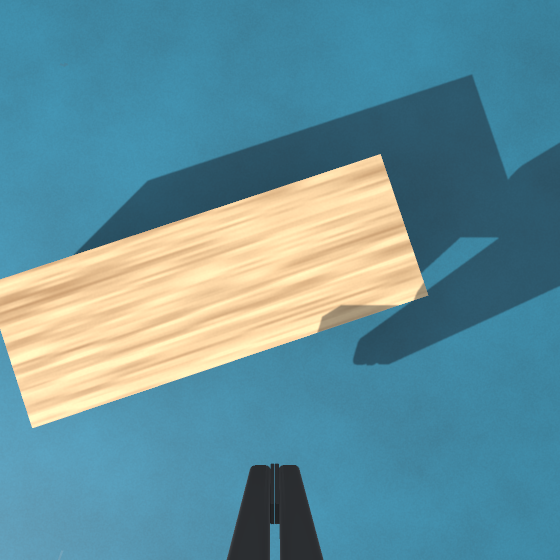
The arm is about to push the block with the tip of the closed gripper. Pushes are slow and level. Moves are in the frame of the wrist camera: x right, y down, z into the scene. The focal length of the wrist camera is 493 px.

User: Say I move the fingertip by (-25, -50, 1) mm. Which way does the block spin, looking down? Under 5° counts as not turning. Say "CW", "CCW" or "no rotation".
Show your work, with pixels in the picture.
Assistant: The push goes from (274, 473) to (196, 316).
In the picture, it goes mostly up.
The center of mass is at (215, 289). Projected to the push's height, it's at (210, 289).
The push's line passes left of the center of mass.
Pushing up, left of the center of mass, turns it clockwise.
Answer: CW
